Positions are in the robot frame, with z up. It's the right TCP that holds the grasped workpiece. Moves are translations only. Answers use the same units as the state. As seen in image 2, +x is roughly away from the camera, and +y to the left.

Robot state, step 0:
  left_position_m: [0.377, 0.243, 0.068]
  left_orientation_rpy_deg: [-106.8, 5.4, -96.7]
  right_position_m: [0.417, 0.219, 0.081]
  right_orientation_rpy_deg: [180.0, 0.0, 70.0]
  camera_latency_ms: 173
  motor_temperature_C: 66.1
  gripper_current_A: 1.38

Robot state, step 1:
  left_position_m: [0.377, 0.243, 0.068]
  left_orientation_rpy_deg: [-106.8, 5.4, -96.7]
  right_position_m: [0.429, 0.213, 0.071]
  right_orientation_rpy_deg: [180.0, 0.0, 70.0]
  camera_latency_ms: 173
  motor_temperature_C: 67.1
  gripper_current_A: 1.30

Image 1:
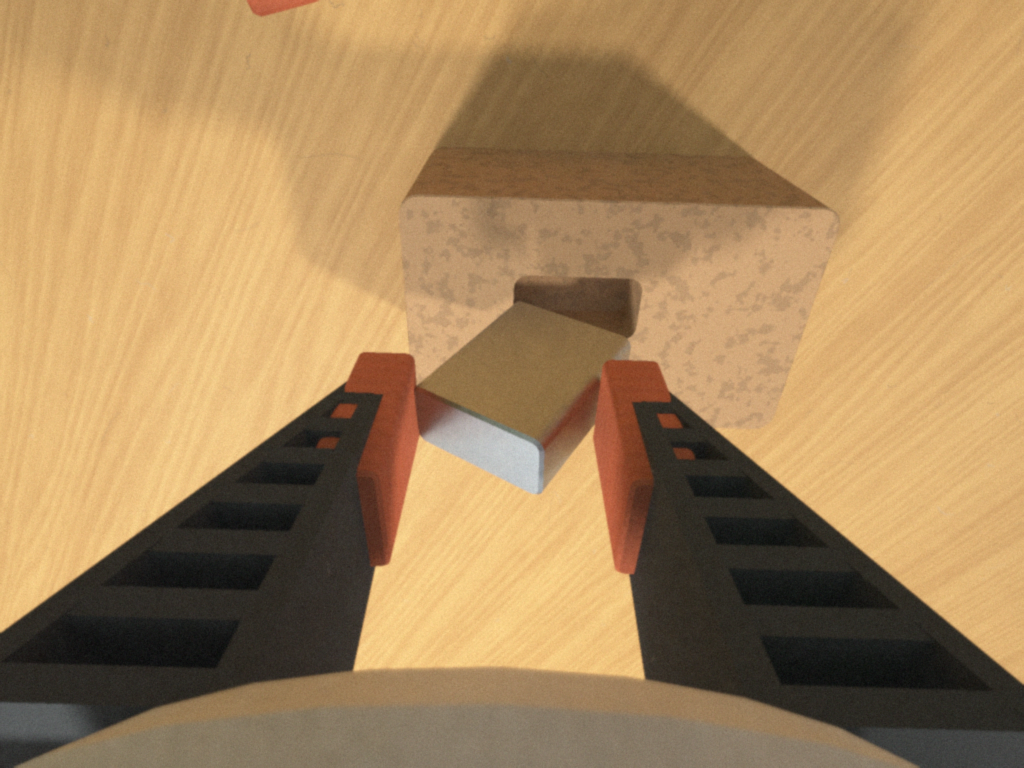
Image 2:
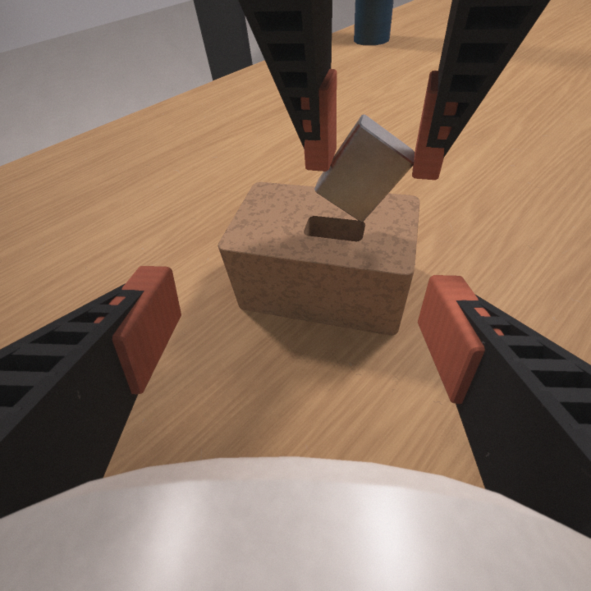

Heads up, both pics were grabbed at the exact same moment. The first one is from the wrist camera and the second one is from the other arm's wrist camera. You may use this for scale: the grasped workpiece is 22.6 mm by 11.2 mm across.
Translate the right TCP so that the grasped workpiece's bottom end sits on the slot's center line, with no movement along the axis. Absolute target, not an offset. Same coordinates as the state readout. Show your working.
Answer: Now at [0.429, 0.213, 0.071]
Move by [0.001, 0.002, 0.000]
x: 0.429 + 0.001 = 0.430
y: 0.213 + 0.002 = 0.215
z: 0.071 + 0.000 = 0.071
Answer: [0.430, 0.215, 0.071]

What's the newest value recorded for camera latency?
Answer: 173 ms
